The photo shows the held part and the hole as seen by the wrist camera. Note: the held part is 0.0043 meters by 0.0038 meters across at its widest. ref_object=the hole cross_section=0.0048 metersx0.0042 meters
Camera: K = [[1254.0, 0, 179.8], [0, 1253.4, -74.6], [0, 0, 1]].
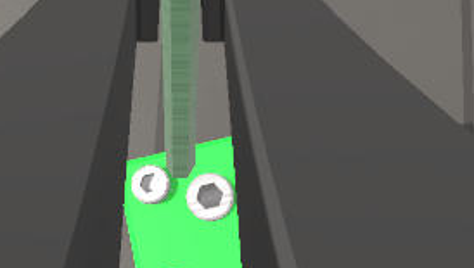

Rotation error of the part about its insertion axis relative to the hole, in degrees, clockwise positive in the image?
+11.5
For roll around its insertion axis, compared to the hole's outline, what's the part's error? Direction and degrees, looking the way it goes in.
Clockwise 11.5°
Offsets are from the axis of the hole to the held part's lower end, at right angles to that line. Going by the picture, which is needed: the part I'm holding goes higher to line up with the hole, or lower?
higher
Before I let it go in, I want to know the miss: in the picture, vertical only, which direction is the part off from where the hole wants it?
Down
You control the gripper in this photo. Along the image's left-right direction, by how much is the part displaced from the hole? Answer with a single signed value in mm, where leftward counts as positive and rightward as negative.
+1 mm
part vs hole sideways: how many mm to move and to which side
1 mm, right
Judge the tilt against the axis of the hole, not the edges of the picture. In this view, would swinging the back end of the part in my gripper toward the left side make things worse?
No
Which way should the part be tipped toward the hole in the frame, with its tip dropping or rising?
rising
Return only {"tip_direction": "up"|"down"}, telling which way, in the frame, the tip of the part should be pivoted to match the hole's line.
{"tip_direction": "up"}
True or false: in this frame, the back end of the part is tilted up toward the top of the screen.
True
